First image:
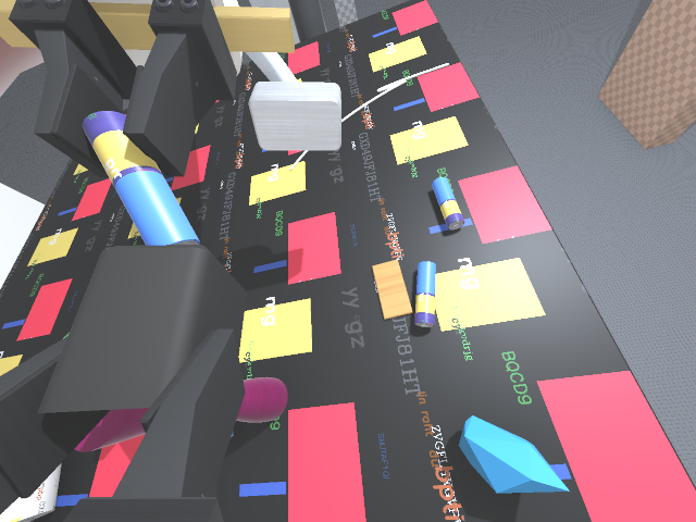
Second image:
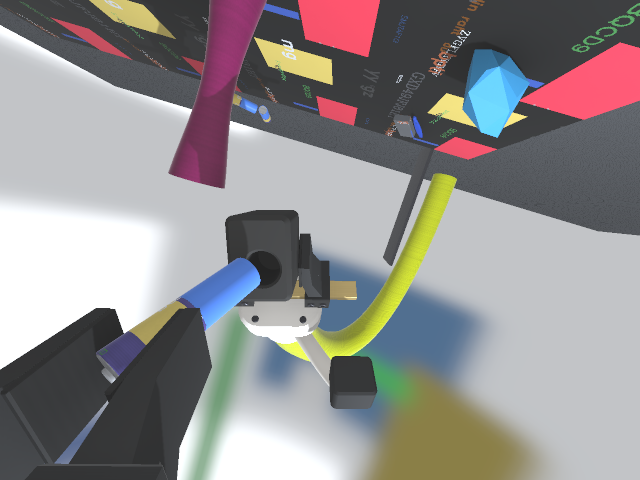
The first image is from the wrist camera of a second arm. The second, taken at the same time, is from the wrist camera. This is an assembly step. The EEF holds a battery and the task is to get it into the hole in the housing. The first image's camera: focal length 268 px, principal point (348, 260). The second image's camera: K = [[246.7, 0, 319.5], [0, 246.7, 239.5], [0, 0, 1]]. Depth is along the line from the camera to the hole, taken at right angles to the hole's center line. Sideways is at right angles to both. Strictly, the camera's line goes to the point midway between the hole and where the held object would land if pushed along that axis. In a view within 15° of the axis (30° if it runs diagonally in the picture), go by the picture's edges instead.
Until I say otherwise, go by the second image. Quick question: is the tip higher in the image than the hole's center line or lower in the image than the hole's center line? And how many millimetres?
0 mm
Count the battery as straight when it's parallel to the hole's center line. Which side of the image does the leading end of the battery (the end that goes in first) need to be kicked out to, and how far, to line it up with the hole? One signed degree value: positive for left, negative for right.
29.0°
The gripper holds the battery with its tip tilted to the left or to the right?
The tip is tilted to the right.
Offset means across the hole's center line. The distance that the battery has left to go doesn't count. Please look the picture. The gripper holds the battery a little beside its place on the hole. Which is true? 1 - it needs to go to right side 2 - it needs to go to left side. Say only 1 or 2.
1
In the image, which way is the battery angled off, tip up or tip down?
Tip up
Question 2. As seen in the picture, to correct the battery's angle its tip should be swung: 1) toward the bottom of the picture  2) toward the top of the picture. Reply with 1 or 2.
1
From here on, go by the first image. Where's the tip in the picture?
(178, 251)
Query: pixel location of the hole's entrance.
(187, 266)
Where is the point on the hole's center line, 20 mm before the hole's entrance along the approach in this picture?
(199, 214)
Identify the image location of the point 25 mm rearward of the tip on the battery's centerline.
(143, 187)
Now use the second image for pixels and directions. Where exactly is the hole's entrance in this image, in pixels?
(261, 269)
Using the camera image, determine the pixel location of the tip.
(247, 272)
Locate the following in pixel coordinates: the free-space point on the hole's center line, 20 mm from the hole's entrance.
(248, 285)
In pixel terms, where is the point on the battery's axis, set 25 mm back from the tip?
(195, 311)
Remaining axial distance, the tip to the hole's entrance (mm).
6 mm
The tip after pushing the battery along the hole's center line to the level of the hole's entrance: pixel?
(251, 268)
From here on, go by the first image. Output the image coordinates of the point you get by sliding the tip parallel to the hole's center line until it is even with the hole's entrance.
(174, 267)
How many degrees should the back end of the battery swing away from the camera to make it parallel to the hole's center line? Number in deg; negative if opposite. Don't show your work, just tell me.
0.0
